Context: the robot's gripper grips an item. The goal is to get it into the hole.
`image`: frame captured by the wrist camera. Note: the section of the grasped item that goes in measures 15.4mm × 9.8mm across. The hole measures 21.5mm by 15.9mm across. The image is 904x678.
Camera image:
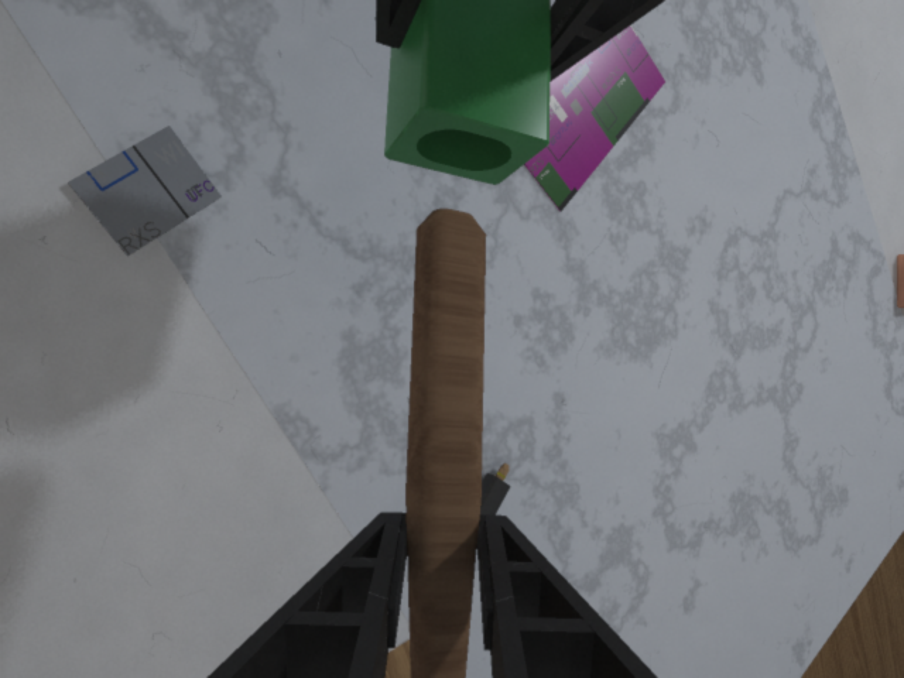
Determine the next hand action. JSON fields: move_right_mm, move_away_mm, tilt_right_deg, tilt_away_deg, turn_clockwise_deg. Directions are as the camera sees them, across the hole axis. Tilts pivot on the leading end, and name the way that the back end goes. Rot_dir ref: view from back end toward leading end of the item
{"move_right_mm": 2.1, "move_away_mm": 1.0, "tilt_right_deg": -1, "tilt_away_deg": 0, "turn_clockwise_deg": 0}
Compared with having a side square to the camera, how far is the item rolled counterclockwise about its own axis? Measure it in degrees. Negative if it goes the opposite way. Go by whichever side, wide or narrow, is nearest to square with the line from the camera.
-24
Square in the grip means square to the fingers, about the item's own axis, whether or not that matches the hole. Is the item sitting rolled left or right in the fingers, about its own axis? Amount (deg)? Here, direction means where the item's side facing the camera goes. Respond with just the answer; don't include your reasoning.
right, 24°
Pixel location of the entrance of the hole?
(464, 151)
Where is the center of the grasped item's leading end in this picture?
(452, 215)
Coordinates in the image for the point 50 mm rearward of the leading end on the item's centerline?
(445, 452)
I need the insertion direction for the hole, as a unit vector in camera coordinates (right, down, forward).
[0.04, -0.98, 0.20]
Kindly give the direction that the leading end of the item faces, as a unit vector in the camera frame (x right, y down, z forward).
[0.03, -0.98, 0.20]
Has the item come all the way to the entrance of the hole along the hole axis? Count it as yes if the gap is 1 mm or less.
no
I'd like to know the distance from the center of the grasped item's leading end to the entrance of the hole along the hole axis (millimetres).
15 mm
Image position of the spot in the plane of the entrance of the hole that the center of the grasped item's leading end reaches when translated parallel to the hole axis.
(454, 148)
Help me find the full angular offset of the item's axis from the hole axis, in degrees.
1°
